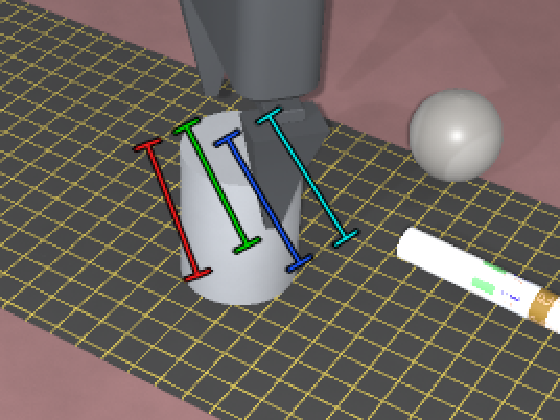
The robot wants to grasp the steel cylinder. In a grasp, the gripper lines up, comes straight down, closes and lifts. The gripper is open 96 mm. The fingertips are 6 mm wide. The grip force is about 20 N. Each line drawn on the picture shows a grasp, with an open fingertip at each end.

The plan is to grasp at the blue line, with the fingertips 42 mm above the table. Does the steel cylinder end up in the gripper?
Yes.
